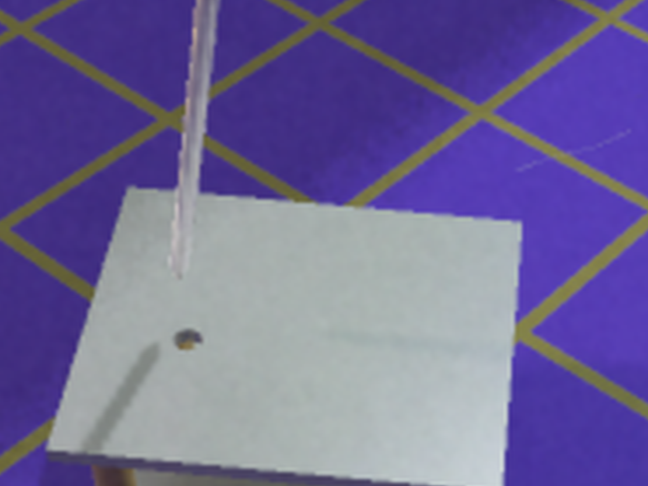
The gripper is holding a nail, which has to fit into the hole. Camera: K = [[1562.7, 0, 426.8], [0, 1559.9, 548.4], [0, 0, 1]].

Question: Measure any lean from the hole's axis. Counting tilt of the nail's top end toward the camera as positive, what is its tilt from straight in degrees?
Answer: 12°
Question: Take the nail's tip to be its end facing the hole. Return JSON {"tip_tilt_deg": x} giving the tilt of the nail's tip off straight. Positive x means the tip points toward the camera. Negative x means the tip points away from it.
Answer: {"tip_tilt_deg": -12}
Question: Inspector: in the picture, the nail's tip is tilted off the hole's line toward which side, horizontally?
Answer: Left
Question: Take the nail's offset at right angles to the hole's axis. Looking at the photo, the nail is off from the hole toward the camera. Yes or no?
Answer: No
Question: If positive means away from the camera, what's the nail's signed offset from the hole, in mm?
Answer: +2.5 mm
